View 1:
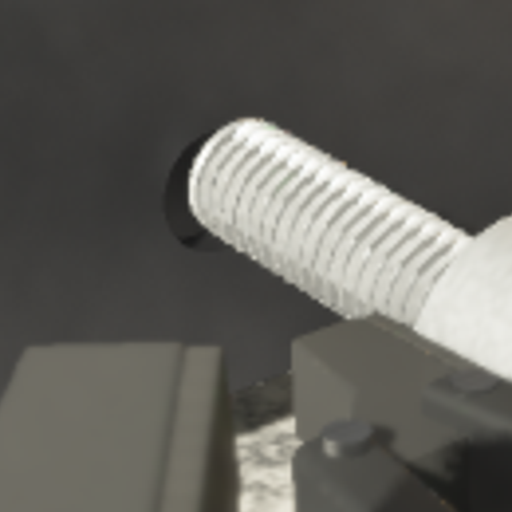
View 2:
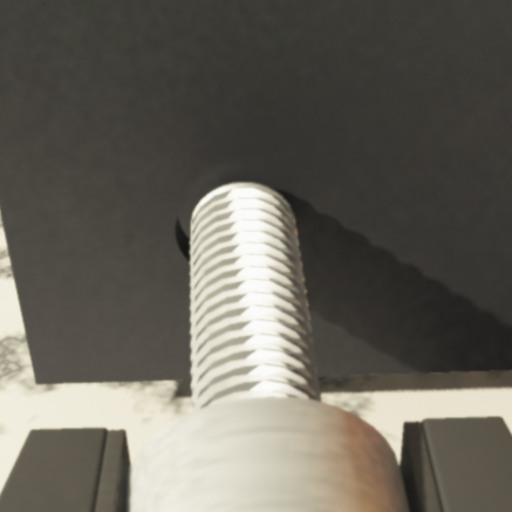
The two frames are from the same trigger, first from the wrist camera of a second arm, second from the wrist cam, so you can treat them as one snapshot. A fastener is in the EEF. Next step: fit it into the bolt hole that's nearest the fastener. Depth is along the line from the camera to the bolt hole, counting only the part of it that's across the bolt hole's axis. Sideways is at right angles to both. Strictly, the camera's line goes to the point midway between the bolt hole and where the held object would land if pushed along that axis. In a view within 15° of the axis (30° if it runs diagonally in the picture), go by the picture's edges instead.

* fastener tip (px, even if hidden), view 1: (236, 174)
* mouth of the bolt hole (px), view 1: (218, 191)
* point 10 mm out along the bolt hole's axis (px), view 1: (263, 212)
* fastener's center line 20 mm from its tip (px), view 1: (335, 234)
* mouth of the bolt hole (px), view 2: (228, 232)
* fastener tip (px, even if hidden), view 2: (242, 223)
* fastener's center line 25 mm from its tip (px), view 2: (251, 338)
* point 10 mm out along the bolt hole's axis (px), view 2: (228, 267)
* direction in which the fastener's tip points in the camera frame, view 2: [-0.03, -0.67, 0.74]
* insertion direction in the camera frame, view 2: [0.02, -0.58, 0.82]
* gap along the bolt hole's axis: 1 mm
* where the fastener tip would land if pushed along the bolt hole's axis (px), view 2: (242, 220)
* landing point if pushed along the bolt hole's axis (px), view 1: (231, 172)
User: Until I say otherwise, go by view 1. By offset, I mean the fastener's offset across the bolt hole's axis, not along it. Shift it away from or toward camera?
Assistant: Toward
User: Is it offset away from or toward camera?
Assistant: Away
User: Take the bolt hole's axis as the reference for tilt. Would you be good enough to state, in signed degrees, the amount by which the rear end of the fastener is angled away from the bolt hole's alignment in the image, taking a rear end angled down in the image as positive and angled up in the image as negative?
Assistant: +4°
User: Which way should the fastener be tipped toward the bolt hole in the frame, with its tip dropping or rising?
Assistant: dropping
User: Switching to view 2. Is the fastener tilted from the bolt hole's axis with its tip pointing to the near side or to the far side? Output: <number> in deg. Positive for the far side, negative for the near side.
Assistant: -7
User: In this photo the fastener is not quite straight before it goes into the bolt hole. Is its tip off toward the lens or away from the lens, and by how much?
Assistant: Toward the lens, 7°
